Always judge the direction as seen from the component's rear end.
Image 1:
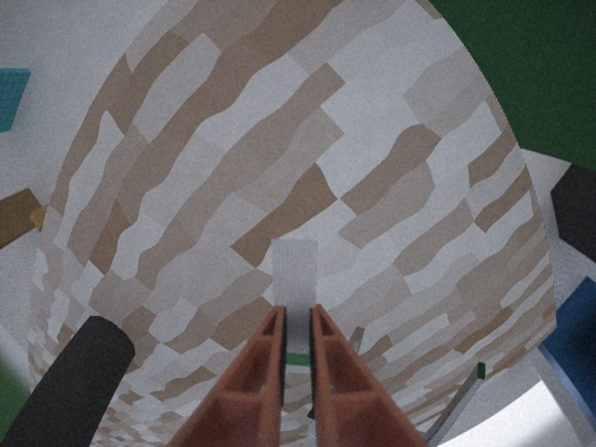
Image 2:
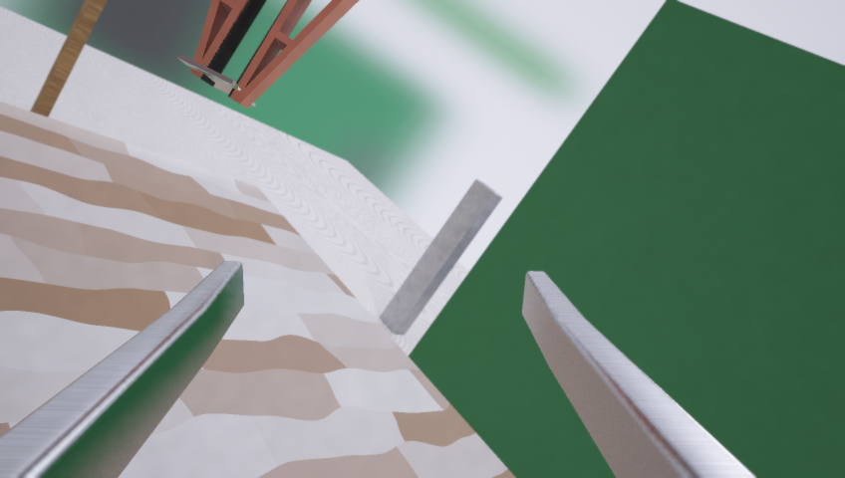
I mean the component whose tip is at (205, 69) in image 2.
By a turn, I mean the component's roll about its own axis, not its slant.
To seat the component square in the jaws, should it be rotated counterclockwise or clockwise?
counterclockwise
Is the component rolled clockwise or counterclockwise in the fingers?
clockwise
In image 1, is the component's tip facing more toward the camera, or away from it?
away
